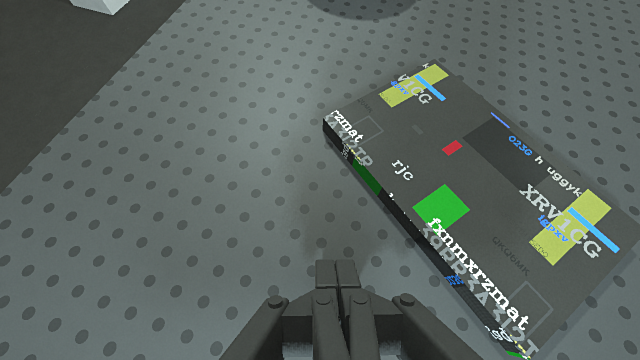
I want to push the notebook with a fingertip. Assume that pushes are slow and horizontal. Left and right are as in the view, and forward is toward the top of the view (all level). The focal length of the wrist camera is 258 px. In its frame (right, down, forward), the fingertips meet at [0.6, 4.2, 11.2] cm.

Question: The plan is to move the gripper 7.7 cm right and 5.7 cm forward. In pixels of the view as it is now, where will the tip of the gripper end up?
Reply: [475, 163]

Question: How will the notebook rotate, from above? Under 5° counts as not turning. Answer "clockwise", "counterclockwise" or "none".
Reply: none
